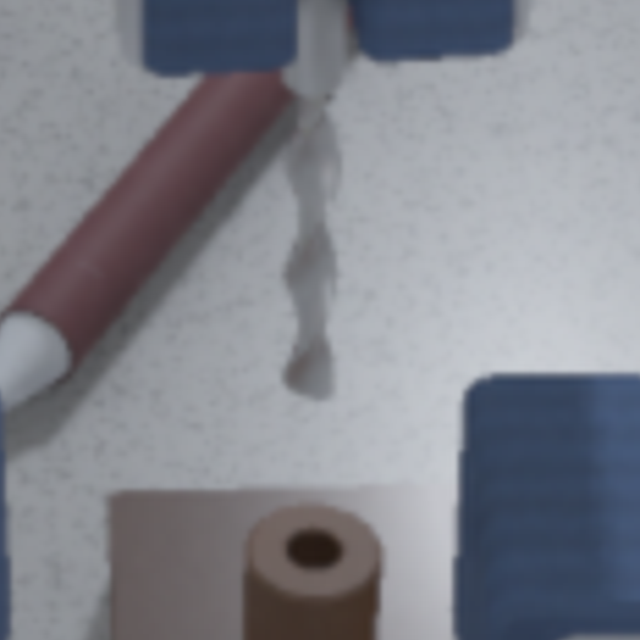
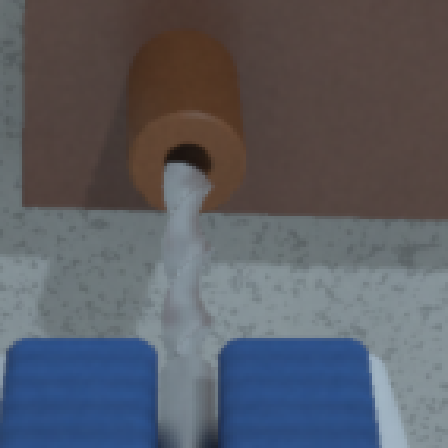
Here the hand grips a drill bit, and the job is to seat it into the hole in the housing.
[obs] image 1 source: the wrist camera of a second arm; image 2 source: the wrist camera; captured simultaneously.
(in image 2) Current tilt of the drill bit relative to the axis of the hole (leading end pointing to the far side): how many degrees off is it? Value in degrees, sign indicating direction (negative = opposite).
-2
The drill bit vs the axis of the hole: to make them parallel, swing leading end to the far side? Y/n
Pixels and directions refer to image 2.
yes
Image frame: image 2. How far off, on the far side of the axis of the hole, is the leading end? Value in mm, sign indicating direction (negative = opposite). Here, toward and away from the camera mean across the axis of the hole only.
-5.2
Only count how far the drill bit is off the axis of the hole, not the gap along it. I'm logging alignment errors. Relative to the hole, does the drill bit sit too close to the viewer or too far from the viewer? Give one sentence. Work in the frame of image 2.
It sits too close to the viewer.
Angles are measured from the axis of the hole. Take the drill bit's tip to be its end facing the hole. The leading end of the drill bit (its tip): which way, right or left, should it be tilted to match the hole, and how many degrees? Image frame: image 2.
Left, 2°
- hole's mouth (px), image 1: x=314, y=548
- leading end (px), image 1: x=307, y=389
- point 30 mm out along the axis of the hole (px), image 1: x=329, y=243
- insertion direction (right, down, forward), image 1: [-0.02, 0.77, 0.64]
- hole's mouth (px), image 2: x=187, y=166
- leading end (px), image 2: x=187, y=175
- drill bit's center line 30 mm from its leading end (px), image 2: x=187, y=381
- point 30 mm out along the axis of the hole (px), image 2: x=197, y=342
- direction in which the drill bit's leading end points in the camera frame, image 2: [0.00, -0.54, 0.84]
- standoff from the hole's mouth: 11.8 mm
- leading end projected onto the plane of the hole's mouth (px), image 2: x=184, y=114
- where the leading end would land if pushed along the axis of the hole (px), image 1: x=302, y=502
